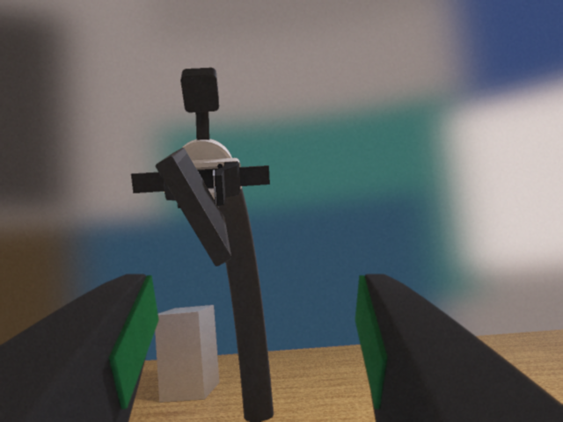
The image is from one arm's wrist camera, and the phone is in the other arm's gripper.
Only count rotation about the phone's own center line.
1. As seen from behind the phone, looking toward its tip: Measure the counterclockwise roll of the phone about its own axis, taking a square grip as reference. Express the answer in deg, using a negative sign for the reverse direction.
-25
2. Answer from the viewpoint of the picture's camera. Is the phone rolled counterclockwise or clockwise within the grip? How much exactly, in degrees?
25° counterclockwise
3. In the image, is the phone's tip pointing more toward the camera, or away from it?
toward
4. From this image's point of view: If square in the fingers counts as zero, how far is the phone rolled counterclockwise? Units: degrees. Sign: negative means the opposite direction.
25
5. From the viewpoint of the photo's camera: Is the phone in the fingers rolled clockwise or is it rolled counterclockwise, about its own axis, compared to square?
counterclockwise
